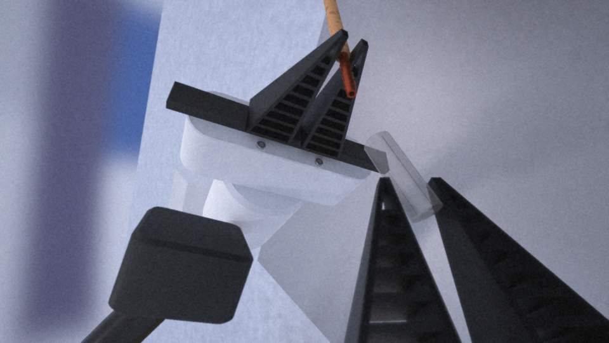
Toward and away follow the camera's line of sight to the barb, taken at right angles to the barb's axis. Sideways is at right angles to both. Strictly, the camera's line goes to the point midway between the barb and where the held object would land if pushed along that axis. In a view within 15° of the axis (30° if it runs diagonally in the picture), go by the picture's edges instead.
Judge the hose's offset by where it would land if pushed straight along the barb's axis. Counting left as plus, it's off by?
-4.1 mm
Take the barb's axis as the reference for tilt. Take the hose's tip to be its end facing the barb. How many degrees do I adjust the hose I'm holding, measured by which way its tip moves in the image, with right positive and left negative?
16°
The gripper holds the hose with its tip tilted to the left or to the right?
The tip is tilted to the left.
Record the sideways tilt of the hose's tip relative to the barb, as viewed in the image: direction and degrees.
Left, 16°
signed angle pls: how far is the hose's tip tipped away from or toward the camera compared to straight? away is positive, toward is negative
-9°
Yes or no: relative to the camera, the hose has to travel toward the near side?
Yes
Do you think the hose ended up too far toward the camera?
No
